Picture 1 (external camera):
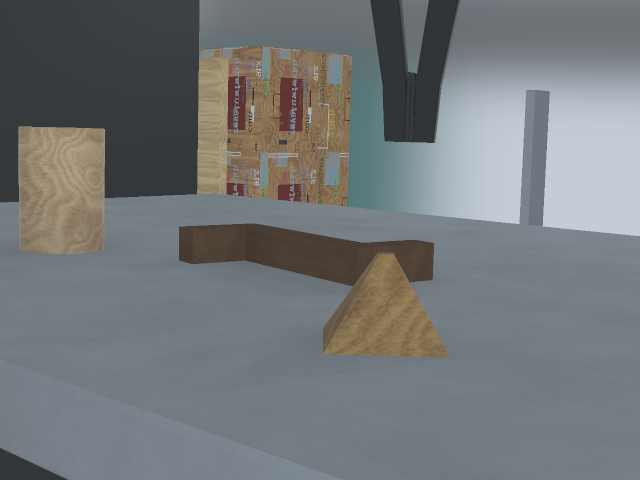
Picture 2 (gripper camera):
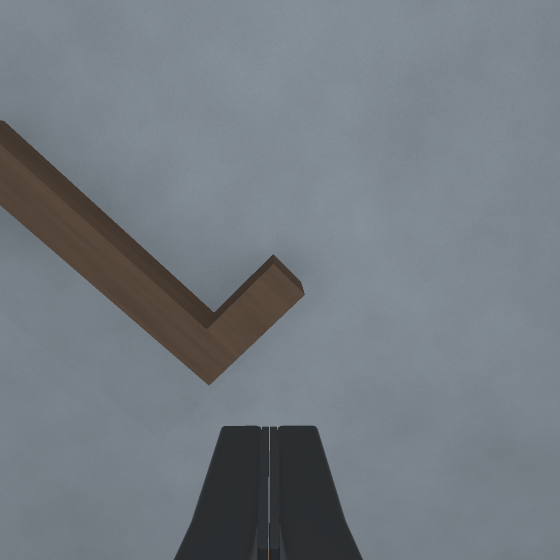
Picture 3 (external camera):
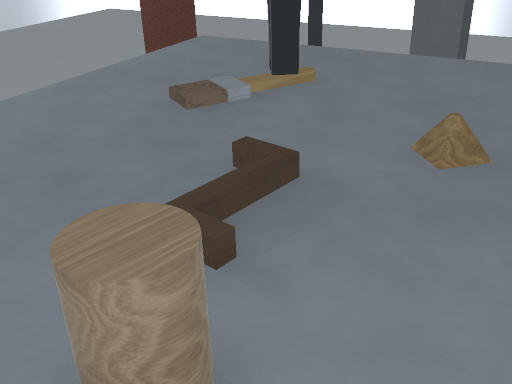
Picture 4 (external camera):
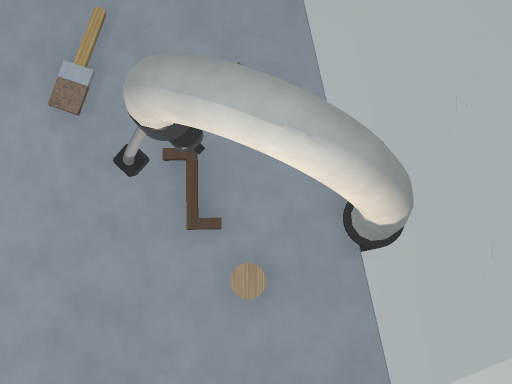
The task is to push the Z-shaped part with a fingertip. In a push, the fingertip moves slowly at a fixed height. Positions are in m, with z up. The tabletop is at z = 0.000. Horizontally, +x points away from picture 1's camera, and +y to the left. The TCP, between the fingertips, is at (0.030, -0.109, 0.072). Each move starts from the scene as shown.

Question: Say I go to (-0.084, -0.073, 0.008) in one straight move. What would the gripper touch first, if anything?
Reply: The pyramid

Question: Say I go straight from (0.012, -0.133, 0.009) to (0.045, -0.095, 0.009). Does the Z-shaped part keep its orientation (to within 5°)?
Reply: Yes

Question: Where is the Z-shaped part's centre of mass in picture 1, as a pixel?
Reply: (300, 252)

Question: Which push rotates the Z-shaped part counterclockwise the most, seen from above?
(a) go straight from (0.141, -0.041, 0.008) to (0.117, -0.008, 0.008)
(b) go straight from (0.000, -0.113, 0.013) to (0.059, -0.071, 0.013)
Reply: (a)

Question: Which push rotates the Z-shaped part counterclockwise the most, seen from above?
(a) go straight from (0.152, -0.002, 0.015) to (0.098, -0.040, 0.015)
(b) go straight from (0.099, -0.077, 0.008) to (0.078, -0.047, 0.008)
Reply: (b)

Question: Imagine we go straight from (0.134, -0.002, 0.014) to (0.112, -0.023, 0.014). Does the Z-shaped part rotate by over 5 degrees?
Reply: No.

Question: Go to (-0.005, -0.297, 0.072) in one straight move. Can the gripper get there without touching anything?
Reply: Yes

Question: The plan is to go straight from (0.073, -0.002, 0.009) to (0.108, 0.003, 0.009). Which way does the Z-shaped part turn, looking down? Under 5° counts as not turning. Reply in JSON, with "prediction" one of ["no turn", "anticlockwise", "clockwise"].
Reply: {"prediction": "clockwise"}

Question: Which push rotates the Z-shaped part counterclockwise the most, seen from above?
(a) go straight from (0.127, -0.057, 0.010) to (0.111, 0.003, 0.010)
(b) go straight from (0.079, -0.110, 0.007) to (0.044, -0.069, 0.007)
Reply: (a)

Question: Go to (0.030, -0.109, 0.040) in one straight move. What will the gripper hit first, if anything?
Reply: Nothing

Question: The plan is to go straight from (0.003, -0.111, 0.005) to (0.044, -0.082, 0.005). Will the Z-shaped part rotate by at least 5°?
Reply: No

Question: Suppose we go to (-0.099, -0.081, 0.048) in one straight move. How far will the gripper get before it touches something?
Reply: All the way
